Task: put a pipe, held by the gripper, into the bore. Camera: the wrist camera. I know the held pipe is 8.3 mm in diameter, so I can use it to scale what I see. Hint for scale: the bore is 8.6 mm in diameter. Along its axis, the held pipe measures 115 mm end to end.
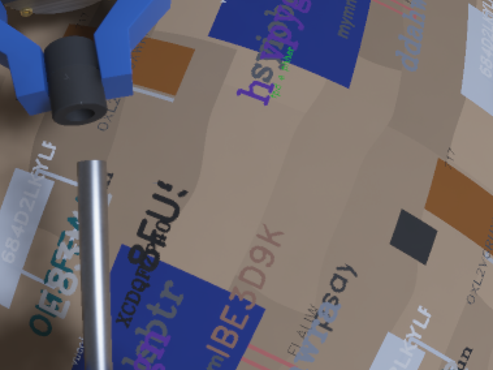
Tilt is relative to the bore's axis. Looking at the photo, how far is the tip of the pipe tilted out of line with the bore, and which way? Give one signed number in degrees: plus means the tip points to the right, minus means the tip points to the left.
8°
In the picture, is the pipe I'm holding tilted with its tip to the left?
No
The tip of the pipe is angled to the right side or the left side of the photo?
It is angled to the right side.
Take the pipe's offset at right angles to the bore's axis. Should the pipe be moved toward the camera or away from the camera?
away from the camera
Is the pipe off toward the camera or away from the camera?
toward the camera
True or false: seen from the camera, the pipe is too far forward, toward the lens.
True
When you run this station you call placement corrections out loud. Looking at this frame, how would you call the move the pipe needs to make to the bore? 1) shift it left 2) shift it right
1
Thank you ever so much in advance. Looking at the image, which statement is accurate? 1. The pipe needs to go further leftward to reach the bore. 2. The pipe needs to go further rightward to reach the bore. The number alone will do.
1
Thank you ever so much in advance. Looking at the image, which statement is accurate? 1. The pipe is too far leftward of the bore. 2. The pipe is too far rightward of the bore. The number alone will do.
2
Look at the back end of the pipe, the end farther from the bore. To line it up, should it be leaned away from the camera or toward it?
Toward it
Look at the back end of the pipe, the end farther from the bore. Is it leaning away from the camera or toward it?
Away
